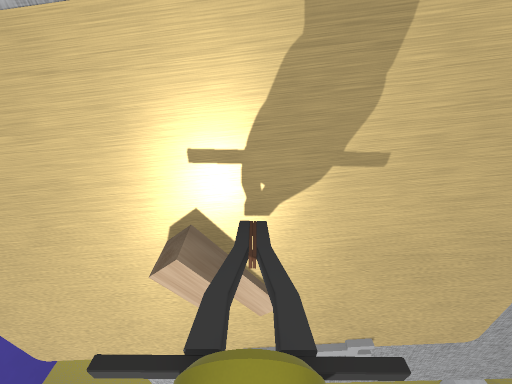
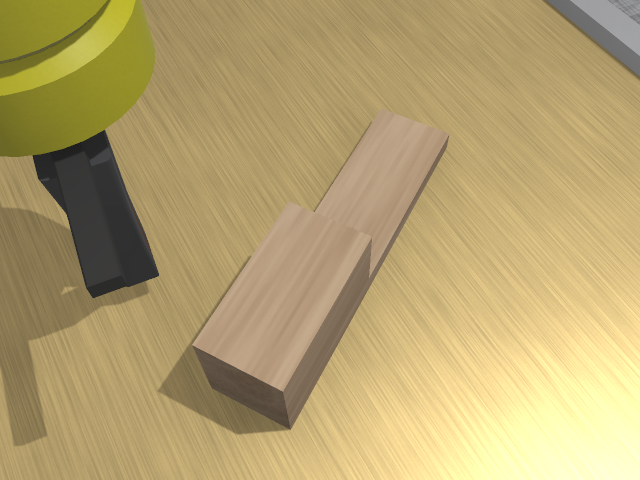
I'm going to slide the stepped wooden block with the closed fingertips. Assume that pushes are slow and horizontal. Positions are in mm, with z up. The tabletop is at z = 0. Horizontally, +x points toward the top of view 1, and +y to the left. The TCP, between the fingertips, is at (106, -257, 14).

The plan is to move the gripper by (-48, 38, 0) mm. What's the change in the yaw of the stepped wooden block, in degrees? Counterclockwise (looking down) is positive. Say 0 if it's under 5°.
15
